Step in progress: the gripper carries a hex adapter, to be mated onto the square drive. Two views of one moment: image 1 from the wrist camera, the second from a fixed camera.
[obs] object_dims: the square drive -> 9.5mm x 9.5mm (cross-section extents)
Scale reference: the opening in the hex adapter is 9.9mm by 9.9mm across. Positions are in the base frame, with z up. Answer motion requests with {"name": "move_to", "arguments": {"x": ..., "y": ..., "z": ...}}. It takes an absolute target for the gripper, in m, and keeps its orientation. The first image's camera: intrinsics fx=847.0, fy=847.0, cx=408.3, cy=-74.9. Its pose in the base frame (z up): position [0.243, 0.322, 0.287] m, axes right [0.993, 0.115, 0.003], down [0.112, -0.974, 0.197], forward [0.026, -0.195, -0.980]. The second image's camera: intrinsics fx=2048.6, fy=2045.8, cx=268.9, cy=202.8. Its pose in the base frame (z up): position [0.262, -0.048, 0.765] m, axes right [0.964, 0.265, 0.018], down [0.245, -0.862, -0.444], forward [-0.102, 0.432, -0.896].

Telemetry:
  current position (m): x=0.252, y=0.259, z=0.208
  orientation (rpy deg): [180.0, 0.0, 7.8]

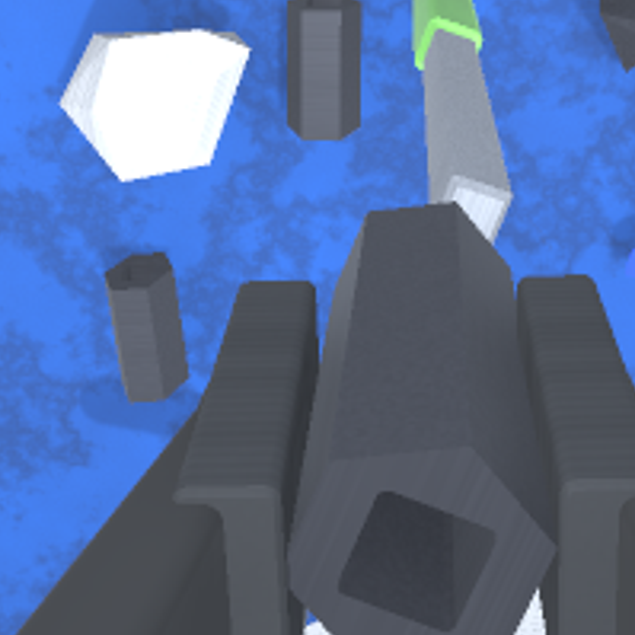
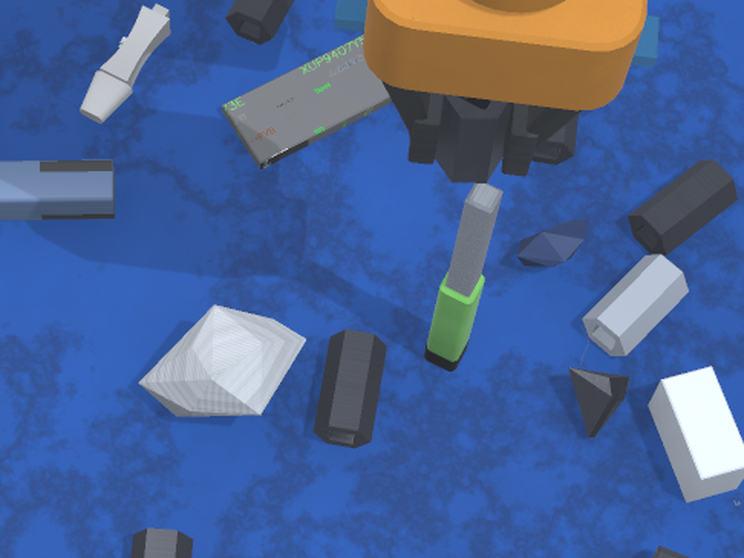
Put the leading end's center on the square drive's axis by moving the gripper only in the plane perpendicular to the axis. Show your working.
Now at x=0.252, y=0.259, z=0.208
Move by x=0.008, y=-0.002, z=0.000
x: 0.252 + 0.008 = 0.260
y: 0.259 - 0.002 = 0.257
z: 0.208 + 0.000 = 0.208
=> {"name": "move_to", "arguments": {"x": 0.260, "y": 0.257, "z": 0.208}}
